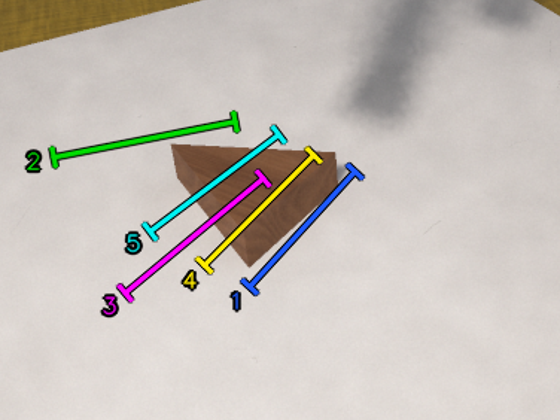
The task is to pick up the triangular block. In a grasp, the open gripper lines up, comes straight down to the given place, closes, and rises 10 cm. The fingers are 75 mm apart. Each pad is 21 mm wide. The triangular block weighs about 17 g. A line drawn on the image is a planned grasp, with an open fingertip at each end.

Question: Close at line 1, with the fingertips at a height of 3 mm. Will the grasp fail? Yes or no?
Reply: No
